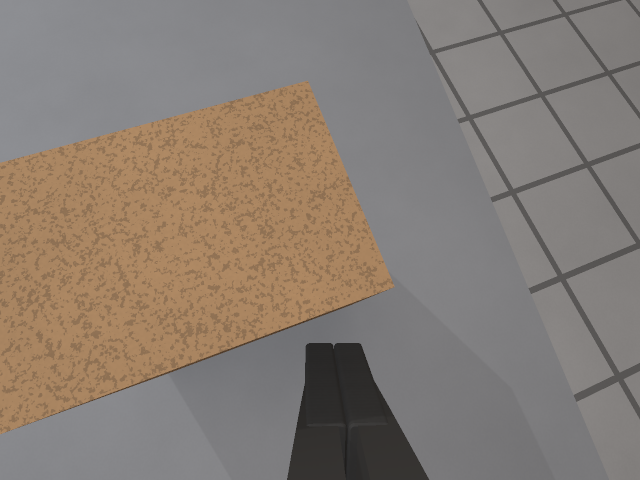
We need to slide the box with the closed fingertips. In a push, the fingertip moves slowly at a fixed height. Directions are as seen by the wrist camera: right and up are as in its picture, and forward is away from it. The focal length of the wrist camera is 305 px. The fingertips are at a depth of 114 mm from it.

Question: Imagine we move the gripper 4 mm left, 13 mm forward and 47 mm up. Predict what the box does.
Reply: It slides, and turns counterclockwise by about 40° (seen from above).

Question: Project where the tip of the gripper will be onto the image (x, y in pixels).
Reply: [322, 240]
